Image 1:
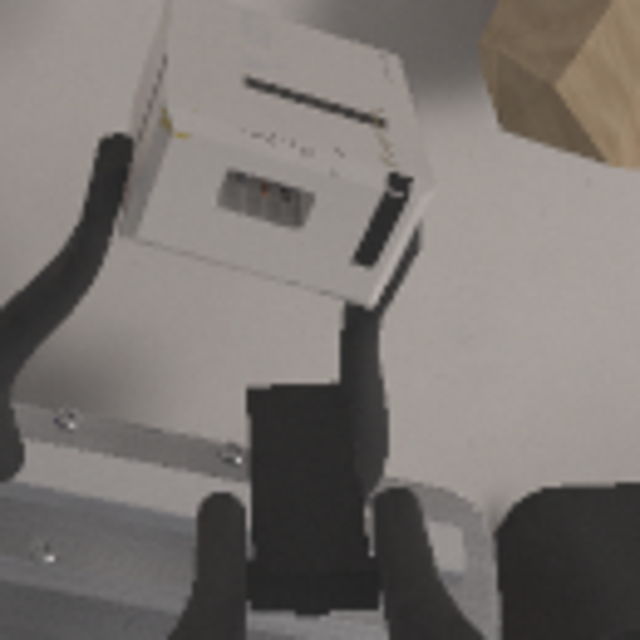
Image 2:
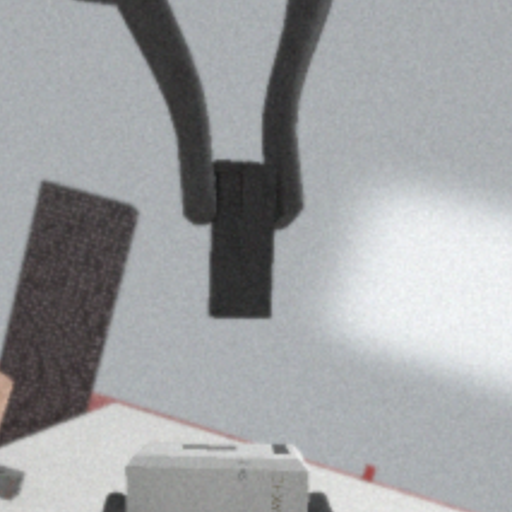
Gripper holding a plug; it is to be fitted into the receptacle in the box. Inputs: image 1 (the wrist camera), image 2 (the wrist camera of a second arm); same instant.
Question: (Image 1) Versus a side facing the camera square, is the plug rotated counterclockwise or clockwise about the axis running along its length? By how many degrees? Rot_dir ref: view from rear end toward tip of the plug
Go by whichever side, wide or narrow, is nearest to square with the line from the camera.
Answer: 3 degrees clockwise
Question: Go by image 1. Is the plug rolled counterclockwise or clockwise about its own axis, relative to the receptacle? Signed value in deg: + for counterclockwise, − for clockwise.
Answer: 22
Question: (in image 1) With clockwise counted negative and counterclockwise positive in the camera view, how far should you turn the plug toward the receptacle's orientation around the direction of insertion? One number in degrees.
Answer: -22°
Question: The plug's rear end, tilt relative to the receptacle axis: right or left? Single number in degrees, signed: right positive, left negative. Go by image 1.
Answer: 0
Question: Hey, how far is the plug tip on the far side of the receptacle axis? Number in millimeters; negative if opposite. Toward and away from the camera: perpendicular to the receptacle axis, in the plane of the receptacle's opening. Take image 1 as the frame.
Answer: 11
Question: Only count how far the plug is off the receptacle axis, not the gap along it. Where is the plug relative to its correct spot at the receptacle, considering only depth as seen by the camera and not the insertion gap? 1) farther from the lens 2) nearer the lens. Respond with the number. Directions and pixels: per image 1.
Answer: 1
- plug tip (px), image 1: (297, 399)
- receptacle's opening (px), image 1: (265, 200)
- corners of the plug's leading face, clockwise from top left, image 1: (246, 384), (347, 380), (347, 415), (247, 419)
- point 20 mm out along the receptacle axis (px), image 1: (271, 284)
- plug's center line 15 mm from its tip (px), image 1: (304, 489)
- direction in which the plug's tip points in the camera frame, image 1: [0.00, -0.63, 0.78]
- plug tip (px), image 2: (239, 318)
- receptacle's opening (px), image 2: (208, 447)
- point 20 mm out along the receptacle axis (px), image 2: (209, 358)
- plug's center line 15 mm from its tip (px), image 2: (242, 242)
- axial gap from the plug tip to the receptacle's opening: 28 mm
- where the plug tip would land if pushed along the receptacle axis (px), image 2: (236, 456)
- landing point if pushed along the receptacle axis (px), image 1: (285, 268)
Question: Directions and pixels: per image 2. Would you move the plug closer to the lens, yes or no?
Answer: No
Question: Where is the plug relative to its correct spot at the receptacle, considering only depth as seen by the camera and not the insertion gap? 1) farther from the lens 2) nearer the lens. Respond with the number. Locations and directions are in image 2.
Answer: 2
